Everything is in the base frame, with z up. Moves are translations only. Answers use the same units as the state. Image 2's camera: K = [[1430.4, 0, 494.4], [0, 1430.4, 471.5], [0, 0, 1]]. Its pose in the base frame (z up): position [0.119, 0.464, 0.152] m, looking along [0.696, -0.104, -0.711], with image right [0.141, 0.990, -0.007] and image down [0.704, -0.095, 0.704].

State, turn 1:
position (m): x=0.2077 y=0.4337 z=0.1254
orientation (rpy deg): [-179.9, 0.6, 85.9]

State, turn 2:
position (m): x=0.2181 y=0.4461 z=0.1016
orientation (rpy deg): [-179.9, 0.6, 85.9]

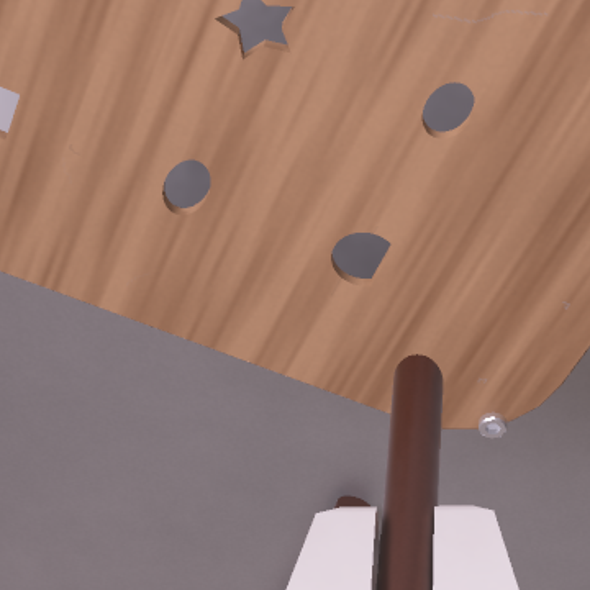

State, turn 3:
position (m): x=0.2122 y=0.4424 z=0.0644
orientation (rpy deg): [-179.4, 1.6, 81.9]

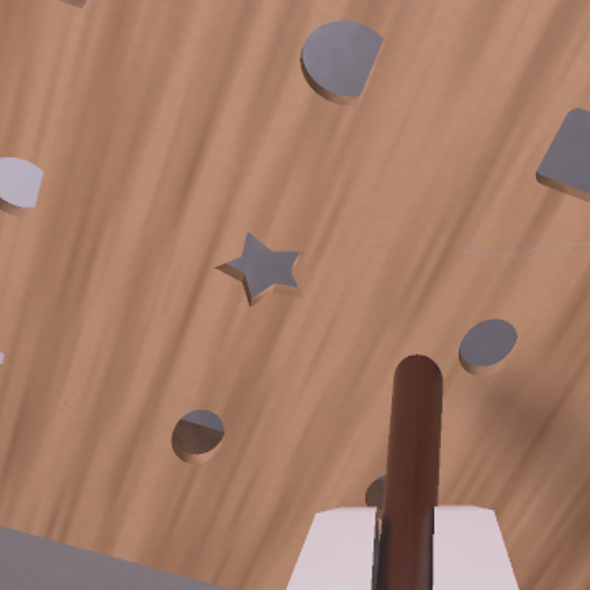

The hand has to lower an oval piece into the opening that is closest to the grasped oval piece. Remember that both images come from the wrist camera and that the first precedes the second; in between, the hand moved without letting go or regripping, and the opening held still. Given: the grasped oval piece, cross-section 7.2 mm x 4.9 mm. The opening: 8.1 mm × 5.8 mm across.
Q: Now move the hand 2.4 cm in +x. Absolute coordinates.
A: x=0.2362 y=0.4424 z=0.0644
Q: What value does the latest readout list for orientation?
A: [-179.4, 1.6, 81.9]
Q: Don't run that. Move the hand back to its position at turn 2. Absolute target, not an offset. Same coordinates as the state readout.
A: x=0.2181 y=0.4461 z=0.1016
